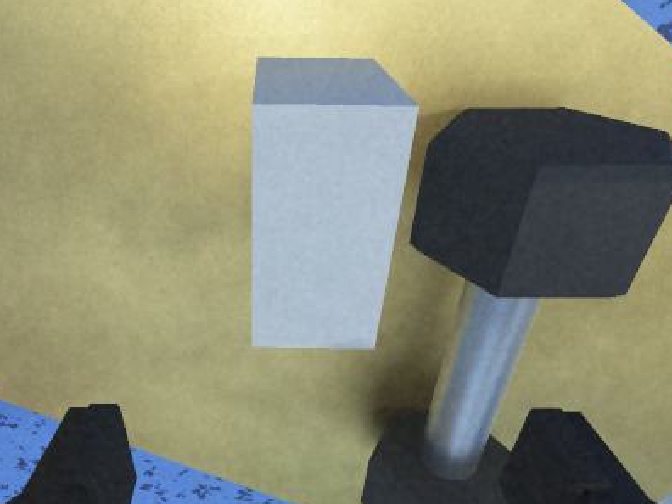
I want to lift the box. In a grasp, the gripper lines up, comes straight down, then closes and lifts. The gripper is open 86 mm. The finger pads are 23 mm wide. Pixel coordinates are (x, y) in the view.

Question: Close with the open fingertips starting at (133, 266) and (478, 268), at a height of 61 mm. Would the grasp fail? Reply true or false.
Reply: true
